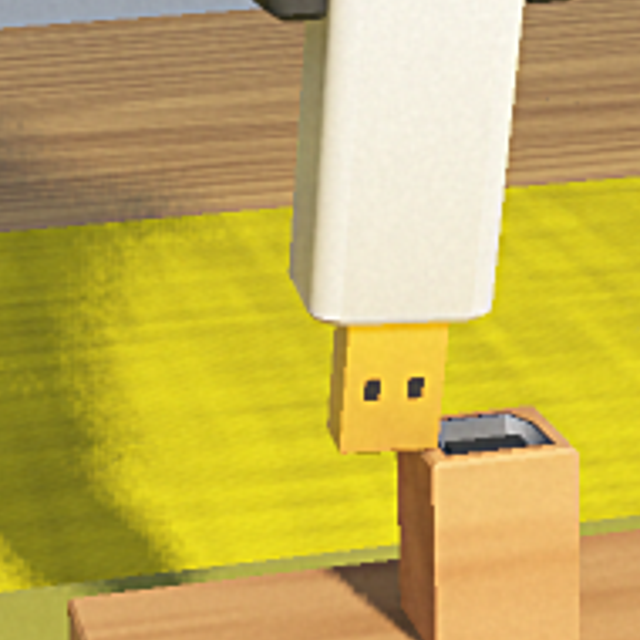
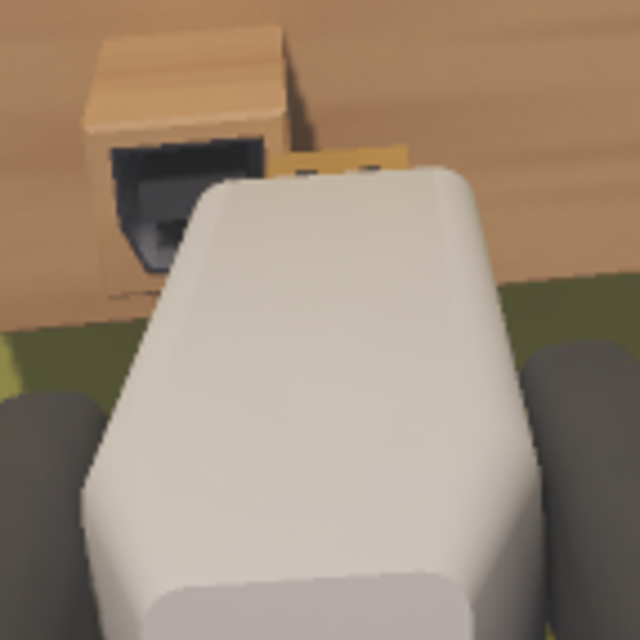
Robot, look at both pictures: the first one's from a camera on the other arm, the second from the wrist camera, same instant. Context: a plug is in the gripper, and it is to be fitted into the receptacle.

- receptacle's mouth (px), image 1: [485, 433]
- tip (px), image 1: [377, 431]
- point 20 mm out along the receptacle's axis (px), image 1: [481, 193]
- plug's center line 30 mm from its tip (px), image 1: [407, 80]
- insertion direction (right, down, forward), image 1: [0.03, 0.96, 0.28]
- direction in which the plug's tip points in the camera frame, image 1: [-0.07, 0.91, 0.41]
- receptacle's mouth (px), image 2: [193, 207]
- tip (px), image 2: [343, 208]
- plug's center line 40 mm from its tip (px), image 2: [323, 512]
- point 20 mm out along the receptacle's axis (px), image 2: [181, 376]
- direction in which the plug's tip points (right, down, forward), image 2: [-0.02, -0.16, 0.99]
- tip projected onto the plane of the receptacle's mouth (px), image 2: [342, 202]
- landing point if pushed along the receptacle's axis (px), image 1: [377, 442]
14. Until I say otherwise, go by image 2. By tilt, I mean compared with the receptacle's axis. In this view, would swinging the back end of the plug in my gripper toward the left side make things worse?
Yes
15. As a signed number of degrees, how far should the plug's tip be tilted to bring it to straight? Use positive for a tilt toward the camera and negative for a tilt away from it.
+9°
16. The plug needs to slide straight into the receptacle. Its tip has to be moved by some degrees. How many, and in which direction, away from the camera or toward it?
9 degrees, toward the camera.
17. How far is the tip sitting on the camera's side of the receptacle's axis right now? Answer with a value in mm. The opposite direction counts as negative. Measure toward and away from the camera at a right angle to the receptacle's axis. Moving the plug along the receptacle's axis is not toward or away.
0
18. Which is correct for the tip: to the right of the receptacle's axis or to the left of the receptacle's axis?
right
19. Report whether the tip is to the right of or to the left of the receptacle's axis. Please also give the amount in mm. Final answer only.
right, 9 mm
